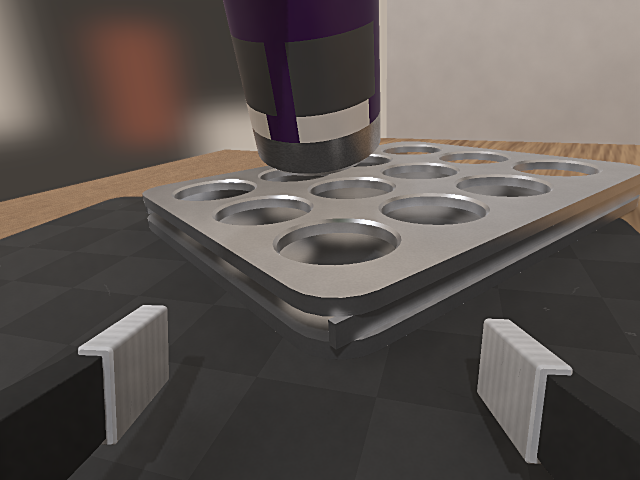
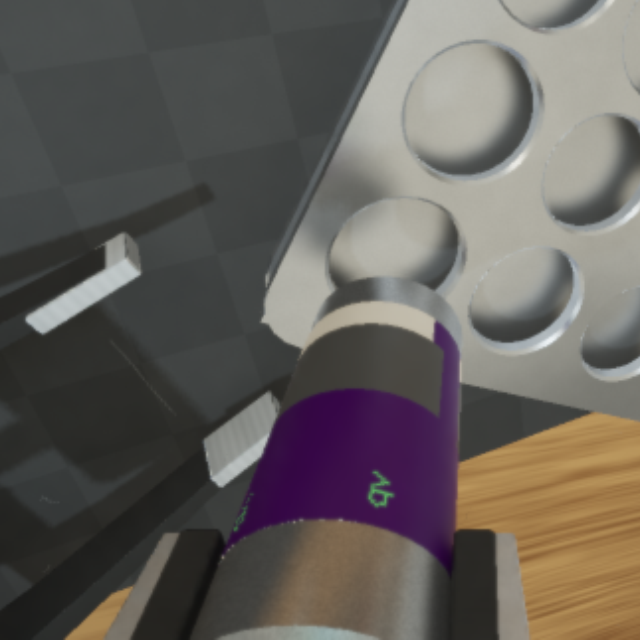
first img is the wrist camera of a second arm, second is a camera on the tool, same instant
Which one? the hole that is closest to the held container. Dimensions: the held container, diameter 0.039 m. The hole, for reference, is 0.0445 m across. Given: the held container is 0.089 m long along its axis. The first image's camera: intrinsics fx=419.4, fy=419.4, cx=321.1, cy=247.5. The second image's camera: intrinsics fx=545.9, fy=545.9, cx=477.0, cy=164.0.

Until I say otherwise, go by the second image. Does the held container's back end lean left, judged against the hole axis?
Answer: Yes

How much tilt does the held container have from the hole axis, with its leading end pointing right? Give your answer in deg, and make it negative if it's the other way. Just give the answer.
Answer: +19.2

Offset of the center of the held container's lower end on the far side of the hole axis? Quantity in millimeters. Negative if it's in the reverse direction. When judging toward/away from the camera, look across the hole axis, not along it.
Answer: -3

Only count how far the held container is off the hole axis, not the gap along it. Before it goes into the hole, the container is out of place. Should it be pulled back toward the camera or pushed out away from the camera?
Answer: Pushed out
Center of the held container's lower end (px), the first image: (319, 146)
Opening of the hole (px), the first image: (336, 238)
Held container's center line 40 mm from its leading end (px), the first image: (302, 5)
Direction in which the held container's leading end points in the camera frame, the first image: [0.11, 0.75, 0.66]
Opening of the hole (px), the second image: (398, 262)
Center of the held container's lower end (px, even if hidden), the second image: (389, 331)
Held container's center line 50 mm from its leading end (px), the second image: (350, 523)
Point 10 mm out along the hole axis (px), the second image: (405, 278)
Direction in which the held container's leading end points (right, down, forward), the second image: [0.00, -0.43, 0.90]
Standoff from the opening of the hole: 35 mm
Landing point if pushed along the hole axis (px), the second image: (370, 264)
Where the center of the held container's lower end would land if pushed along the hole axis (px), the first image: (324, 247)

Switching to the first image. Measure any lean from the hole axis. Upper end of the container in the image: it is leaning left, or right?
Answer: left
